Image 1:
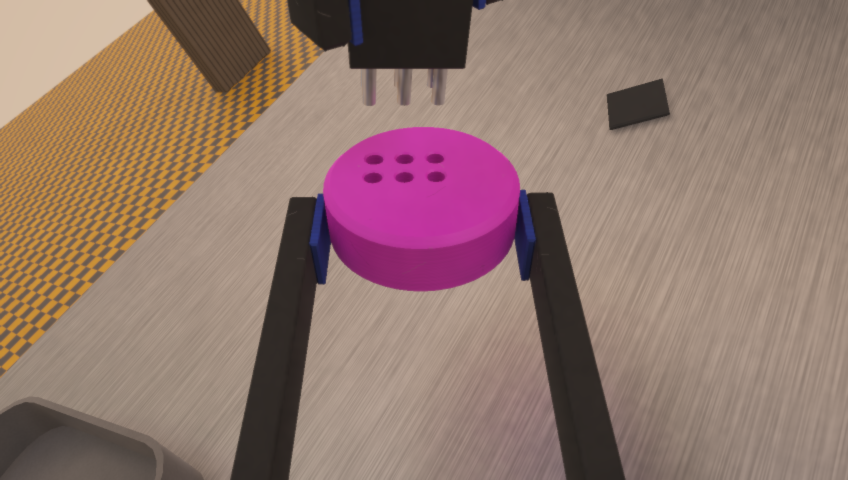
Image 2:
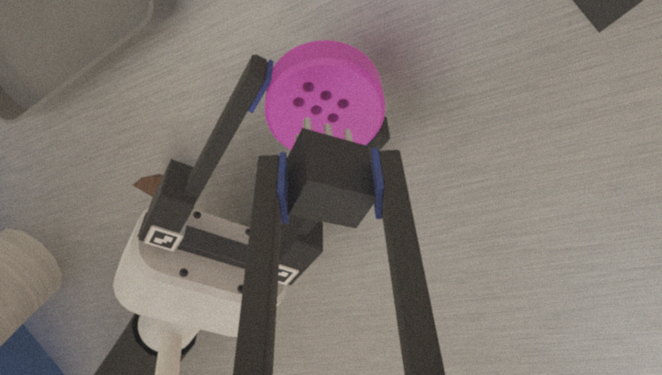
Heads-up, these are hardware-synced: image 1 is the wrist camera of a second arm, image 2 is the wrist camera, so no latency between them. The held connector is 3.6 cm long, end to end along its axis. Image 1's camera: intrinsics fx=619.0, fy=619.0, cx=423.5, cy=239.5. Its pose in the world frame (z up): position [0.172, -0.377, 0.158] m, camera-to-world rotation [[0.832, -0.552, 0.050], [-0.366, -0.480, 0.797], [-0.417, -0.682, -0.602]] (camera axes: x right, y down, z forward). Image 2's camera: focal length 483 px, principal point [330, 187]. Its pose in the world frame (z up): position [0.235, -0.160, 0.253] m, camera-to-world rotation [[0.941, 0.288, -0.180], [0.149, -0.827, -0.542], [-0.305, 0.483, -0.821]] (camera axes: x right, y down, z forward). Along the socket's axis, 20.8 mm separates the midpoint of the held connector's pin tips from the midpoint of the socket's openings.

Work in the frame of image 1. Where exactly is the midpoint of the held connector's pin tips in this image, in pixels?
[402, 93]

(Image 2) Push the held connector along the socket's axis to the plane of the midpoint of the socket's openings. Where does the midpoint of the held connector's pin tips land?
[321, 102]

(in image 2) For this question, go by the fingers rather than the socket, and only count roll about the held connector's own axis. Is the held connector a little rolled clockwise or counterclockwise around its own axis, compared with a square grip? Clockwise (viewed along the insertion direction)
Clockwise

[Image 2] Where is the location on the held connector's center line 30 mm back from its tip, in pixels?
[331, 193]

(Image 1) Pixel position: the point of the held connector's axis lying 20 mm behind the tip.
[405, 10]

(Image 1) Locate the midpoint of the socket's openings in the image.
[404, 166]

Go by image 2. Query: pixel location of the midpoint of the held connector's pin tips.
[323, 134]

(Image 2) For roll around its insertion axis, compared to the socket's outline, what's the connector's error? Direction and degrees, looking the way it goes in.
Counterclockwise 6°

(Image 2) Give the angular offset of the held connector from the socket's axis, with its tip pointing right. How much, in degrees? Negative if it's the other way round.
-4

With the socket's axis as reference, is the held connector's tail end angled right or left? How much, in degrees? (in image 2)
Right, 4°

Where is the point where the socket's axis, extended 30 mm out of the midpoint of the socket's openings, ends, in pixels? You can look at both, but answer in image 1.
[400, 58]

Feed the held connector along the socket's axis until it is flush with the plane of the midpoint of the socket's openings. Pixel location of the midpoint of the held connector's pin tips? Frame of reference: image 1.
[405, 165]

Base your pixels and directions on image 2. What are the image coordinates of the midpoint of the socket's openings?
[321, 103]

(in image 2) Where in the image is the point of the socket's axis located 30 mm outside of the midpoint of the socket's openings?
[323, 151]

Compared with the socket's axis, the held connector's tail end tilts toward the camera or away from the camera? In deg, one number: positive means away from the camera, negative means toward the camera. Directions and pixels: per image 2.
+2

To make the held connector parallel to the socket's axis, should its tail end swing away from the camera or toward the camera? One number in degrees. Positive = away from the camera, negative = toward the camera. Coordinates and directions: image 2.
-2
